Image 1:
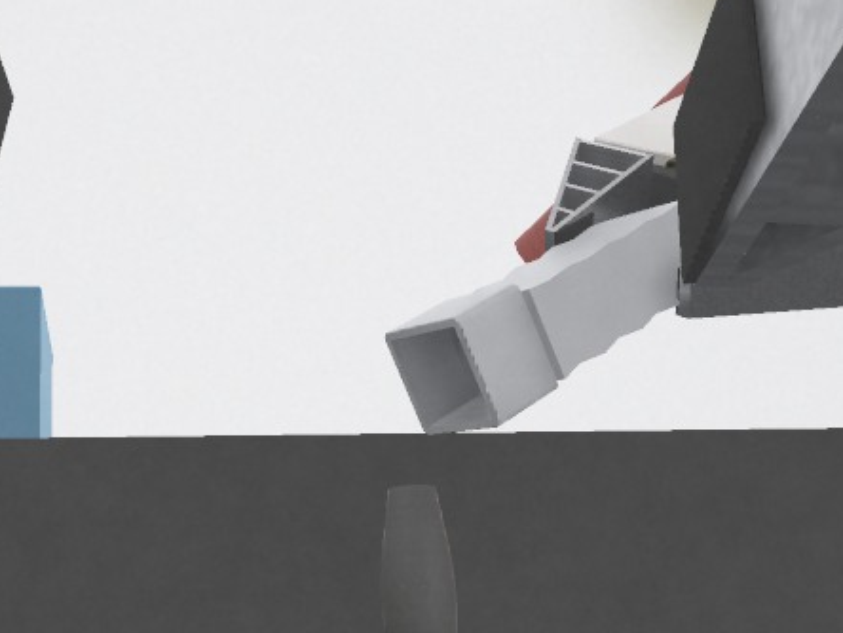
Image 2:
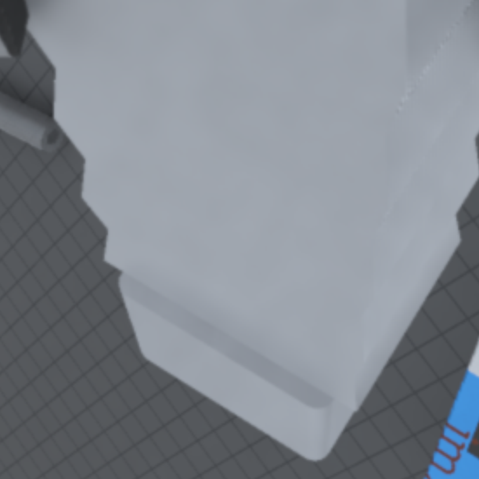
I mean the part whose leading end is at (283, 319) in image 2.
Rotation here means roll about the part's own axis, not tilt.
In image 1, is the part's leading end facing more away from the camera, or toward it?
toward
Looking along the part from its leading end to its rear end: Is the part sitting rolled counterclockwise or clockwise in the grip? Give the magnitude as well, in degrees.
counterclockwise, 27 degrees
